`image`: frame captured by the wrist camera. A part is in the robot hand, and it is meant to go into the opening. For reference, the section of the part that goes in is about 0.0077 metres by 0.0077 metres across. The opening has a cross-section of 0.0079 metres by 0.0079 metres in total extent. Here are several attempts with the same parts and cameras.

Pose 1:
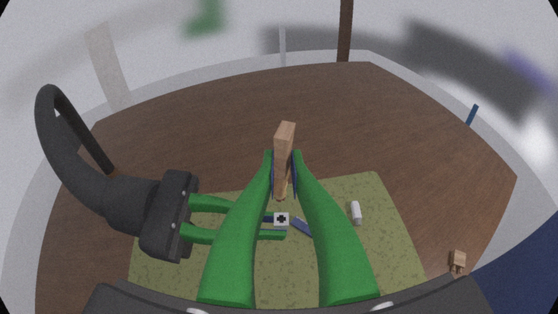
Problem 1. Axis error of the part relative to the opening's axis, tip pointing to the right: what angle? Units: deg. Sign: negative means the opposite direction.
-2

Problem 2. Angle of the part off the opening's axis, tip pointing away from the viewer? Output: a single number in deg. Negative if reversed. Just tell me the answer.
0

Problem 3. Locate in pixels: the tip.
x=279, y=197

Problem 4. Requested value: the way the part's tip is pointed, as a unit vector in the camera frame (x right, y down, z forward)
[-0.04, 0.72, 0.70]

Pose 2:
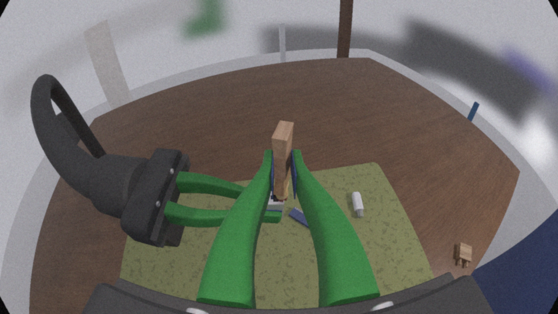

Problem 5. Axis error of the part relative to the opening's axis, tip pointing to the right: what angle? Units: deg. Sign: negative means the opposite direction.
0

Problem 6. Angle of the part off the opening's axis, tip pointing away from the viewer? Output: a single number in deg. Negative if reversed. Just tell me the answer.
0

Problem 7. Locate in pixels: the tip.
x=282, y=197

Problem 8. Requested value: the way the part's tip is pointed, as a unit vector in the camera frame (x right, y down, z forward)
[0.00, 0.72, 0.70]

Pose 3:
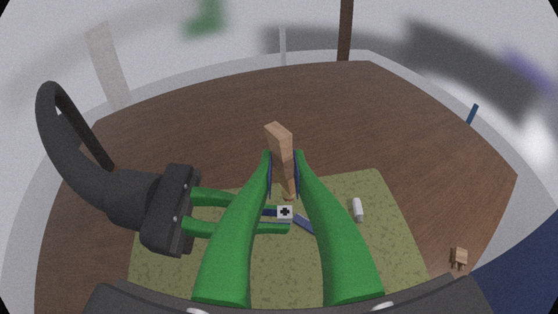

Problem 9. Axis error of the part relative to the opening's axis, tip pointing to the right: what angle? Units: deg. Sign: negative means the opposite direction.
7

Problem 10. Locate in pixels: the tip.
x=288, y=197

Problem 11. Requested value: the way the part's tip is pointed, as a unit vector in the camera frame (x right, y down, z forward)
[0.13, 0.71, 0.69]

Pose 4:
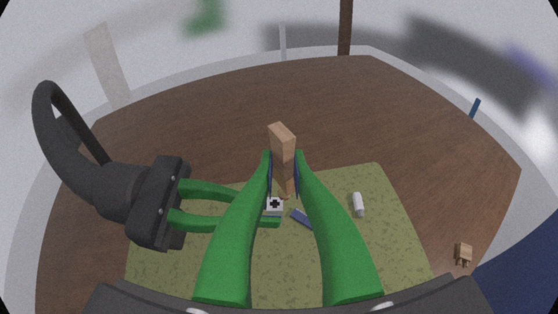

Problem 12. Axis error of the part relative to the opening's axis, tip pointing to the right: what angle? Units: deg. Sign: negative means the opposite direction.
2

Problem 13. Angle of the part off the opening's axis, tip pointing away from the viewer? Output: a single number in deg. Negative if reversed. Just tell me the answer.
1

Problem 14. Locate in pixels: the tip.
x=284, y=196

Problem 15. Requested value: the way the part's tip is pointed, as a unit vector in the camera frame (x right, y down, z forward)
[0.05, 0.69, 0.72]

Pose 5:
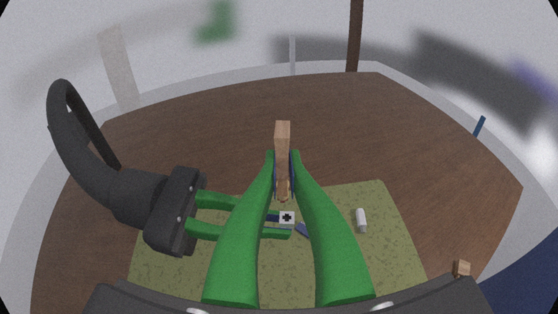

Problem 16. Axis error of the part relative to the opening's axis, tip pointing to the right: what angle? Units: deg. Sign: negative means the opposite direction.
1

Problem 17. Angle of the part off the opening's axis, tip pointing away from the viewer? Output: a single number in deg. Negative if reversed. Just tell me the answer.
1

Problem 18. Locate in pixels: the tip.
x=282, y=198

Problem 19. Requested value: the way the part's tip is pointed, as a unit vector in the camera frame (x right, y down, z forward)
[0.02, 0.74, 0.68]

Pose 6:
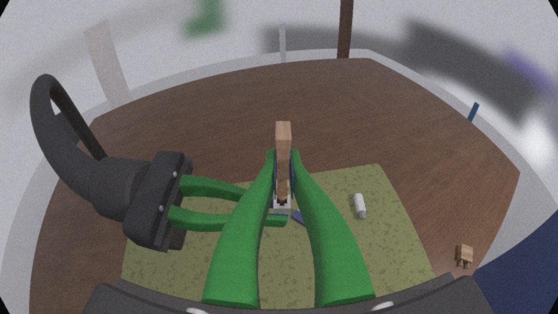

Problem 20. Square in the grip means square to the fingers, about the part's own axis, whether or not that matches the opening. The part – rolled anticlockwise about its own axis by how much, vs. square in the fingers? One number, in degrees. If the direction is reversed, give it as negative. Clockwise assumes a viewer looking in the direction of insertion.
0

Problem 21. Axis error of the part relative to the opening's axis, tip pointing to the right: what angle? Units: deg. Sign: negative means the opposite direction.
0

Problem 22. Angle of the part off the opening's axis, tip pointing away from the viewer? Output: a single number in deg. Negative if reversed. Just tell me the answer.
0

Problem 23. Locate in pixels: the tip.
x=282, y=197

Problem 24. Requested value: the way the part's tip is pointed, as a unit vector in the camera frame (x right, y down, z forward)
[0.00, 0.72, 0.70]

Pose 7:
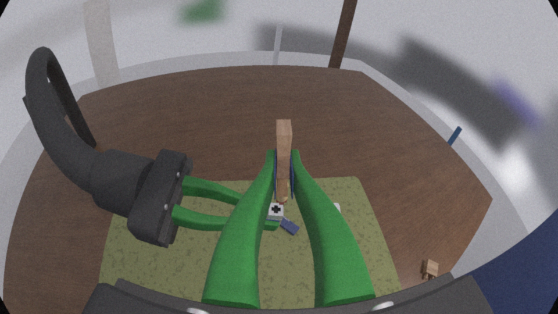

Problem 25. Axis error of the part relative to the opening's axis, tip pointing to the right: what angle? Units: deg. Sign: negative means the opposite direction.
10

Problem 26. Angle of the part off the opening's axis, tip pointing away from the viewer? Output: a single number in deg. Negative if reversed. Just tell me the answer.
-3

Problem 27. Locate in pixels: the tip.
x=281, y=200

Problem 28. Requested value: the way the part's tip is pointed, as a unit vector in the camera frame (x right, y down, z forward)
[-0.01, 0.77, 0.63]

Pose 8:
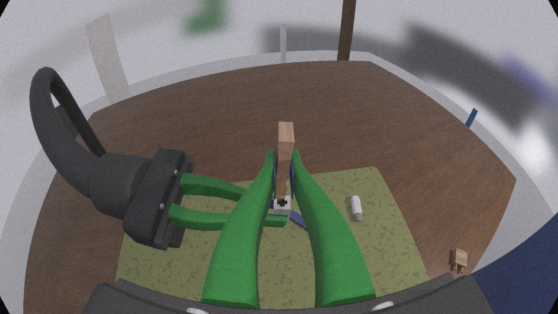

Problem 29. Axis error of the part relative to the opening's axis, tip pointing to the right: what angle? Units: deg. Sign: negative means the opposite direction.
-1

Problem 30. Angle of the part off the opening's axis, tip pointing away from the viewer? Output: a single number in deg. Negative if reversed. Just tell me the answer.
2

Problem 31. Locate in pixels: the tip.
x=279, y=196

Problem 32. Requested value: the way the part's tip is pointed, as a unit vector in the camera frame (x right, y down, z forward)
[-0.05, 0.69, 0.72]
